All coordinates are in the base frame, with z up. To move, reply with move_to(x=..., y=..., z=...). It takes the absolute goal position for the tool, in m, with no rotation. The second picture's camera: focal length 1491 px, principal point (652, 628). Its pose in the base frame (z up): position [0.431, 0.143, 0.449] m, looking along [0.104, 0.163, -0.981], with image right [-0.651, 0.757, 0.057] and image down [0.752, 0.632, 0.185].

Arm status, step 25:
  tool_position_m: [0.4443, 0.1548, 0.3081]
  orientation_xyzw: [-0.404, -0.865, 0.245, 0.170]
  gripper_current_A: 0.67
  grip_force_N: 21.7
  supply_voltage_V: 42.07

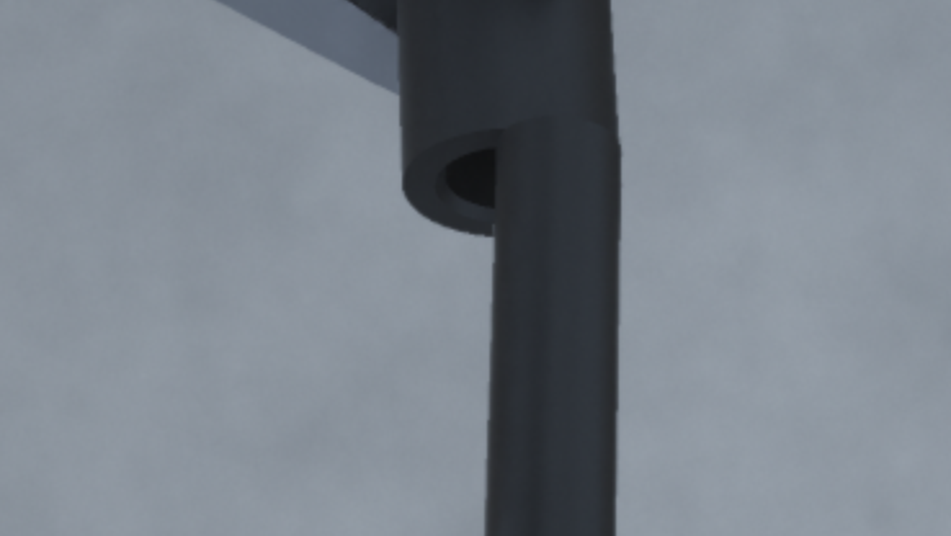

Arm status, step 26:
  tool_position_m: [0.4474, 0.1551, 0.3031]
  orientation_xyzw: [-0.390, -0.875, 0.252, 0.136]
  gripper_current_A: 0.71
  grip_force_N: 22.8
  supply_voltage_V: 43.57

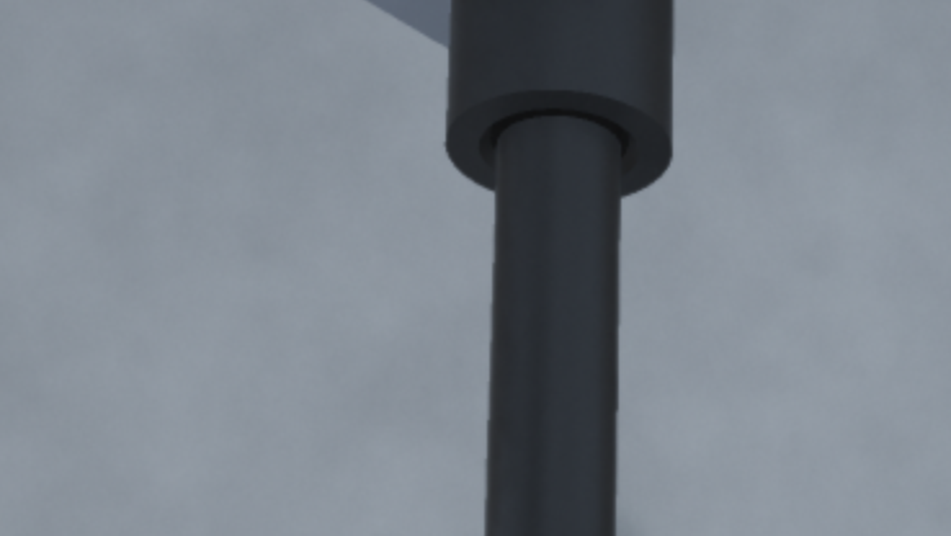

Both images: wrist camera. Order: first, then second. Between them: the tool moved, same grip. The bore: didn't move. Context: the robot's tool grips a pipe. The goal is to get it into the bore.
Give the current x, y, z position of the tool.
[0.4474, 0.1551, 0.3031]
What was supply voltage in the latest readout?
43.57 V
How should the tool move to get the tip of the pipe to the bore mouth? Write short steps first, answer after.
Now at [0.4474, 0.1551, 0.3031]
Move by [-0.0001, -0.0001, -0.0031]
x: 0.4474 - 0.0001 = 0.4473
y: 0.1551 - 0.0001 = 0.1550
z: 0.3031 - 0.0031 = 0.3000
=> move_to(x=0.4473, y=0.1550, z=0.3000)
